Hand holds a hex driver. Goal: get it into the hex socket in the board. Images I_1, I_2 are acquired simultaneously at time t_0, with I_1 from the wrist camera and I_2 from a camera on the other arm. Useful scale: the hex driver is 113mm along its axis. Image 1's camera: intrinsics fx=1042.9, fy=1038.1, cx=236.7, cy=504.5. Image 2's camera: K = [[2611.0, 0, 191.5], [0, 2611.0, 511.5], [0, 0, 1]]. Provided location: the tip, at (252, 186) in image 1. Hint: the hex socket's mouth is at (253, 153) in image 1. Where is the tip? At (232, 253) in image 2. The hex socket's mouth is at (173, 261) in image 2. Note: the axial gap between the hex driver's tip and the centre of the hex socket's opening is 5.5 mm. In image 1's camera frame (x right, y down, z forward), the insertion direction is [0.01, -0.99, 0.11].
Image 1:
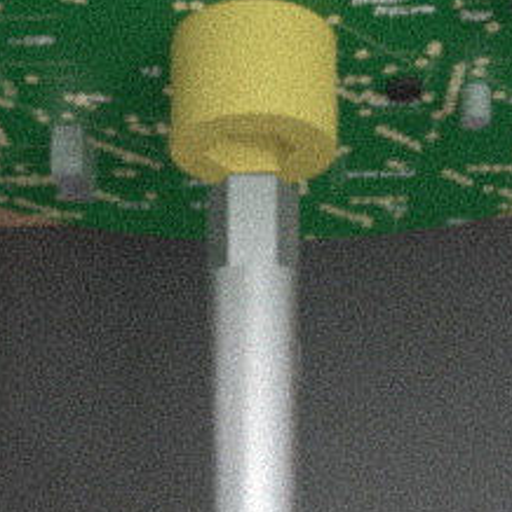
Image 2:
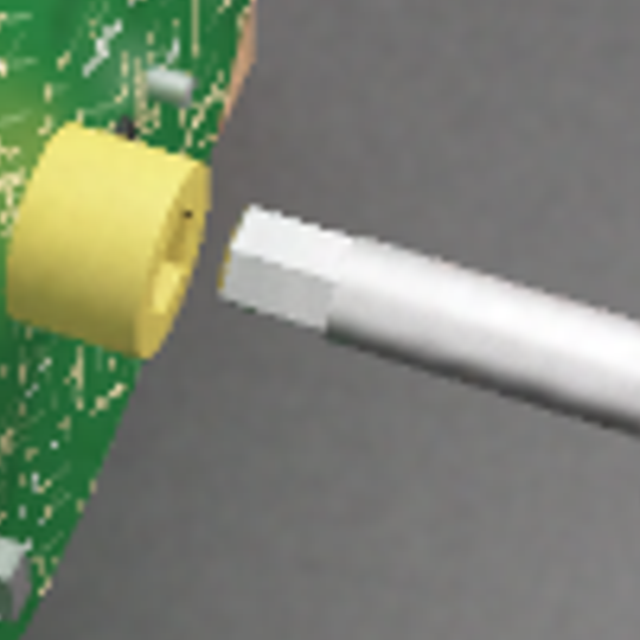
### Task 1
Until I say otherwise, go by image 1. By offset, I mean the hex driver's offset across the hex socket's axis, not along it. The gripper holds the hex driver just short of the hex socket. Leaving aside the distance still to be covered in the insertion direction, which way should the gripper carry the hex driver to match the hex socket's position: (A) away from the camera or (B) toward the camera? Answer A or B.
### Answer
A
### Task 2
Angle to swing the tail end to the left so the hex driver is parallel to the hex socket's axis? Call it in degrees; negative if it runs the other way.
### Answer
0
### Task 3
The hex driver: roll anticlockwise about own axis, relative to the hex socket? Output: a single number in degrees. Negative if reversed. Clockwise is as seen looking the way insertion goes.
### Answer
-2
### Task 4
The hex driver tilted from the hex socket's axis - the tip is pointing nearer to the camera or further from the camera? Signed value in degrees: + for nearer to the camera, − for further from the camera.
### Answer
+1
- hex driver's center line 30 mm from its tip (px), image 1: (253, 466)
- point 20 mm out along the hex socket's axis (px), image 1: (252, 329)
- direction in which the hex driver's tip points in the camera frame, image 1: [0.00, -1.00, 0.10]
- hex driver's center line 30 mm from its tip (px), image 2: (564, 357)
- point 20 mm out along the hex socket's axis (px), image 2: (388, 328)
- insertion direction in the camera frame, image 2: [-0.94, -0.31, 0.17]
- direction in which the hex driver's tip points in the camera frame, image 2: [-0.94, -0.31, 0.15]
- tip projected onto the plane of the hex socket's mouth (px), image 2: (173, 235)
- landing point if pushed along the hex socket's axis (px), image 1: (252, 136)
